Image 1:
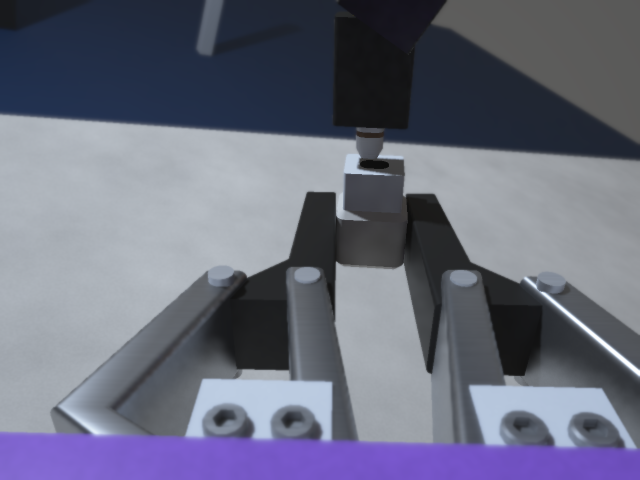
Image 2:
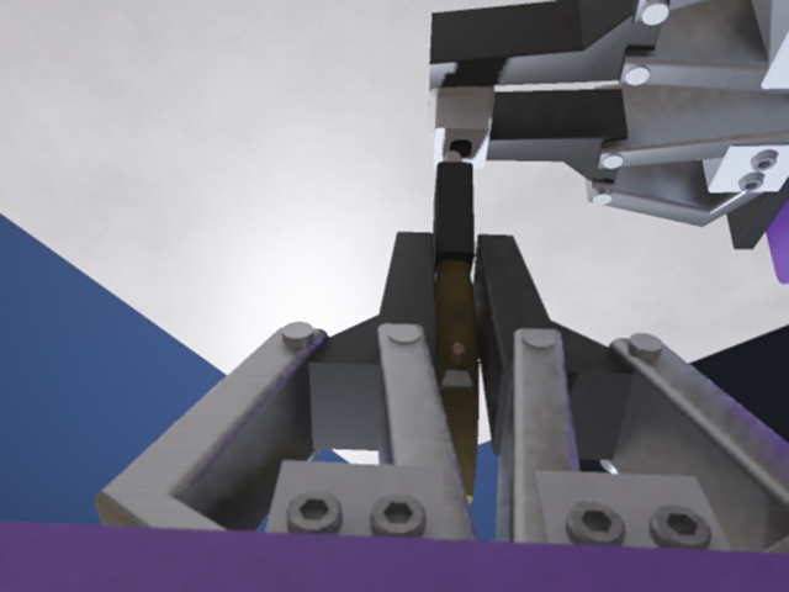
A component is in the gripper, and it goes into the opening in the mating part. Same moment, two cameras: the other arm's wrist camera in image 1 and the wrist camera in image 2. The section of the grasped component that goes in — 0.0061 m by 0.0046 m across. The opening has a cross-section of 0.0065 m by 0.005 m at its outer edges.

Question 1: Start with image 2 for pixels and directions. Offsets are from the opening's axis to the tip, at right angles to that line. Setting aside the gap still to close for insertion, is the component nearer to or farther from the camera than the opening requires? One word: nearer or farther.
farther
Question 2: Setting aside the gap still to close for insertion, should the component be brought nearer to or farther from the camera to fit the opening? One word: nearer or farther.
nearer
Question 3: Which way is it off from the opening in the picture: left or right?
Left
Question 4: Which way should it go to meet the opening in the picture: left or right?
Right
